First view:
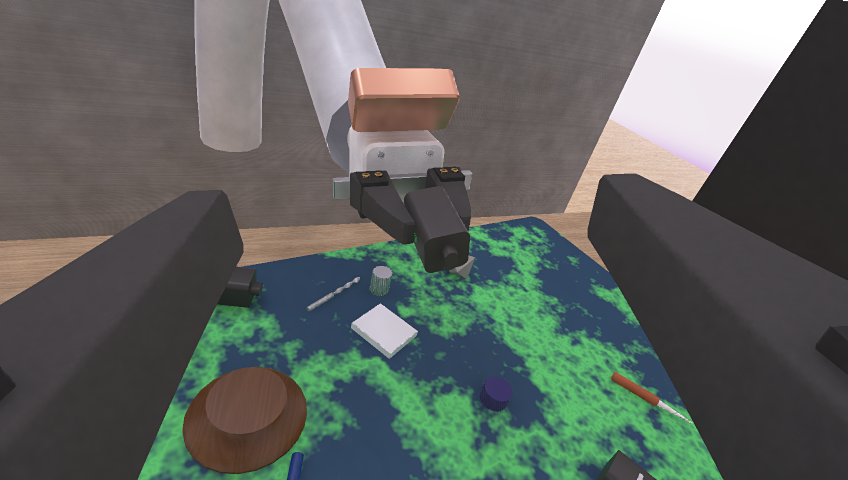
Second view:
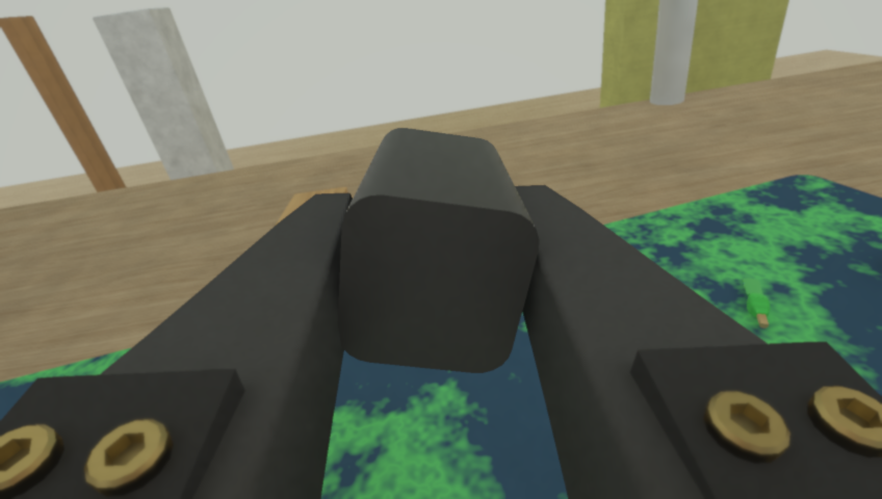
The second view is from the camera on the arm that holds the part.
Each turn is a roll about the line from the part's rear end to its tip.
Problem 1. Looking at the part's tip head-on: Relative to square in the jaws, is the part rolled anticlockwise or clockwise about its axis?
Anticlockwise
